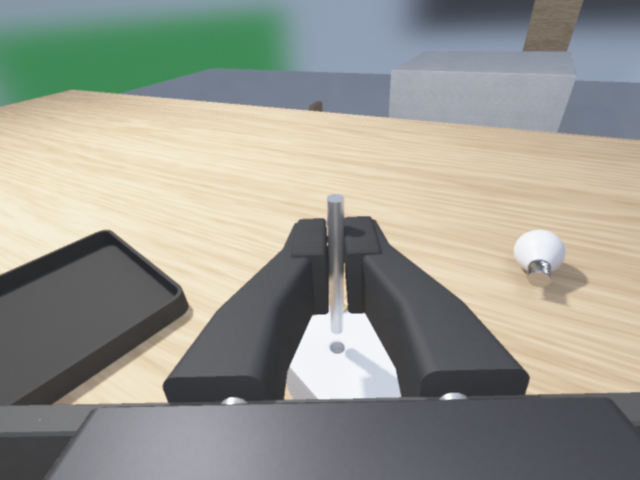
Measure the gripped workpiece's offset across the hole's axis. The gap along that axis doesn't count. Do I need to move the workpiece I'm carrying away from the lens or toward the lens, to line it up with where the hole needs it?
I need to move it toward the lens.
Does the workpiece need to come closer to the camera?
Yes.
